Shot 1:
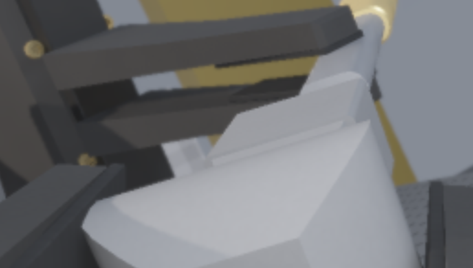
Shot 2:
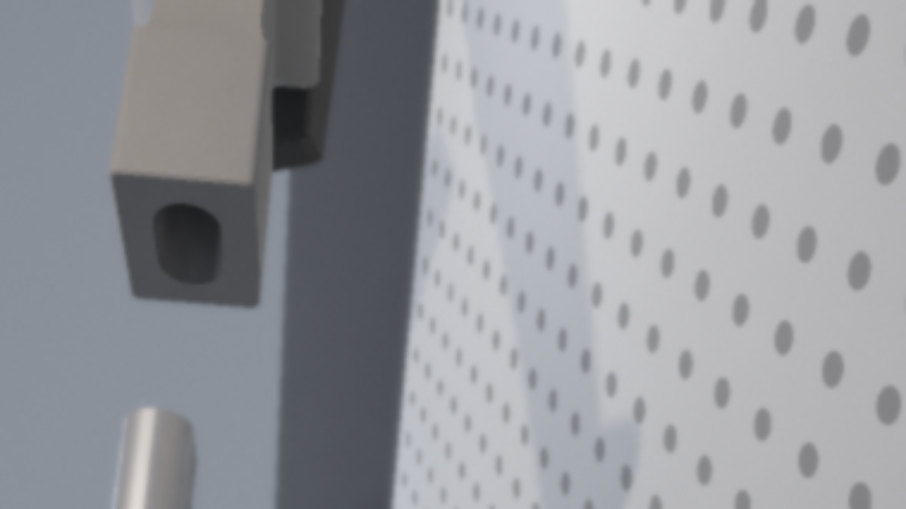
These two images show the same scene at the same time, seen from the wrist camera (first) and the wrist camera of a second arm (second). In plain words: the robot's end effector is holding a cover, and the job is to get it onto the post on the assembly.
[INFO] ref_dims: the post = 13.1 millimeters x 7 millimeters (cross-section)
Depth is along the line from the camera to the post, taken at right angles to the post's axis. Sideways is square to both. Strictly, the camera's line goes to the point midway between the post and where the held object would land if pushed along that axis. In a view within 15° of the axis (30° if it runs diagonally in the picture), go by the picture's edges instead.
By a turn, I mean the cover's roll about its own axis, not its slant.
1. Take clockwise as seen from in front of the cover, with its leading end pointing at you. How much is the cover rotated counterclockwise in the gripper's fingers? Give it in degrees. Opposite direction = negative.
-21
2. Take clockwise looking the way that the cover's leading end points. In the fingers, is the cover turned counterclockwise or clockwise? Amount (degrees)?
21° counterclockwise
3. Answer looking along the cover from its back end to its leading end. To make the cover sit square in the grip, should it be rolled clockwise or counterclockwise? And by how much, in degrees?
21° clockwise
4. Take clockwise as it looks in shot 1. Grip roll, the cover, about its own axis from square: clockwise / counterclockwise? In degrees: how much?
21° counterclockwise
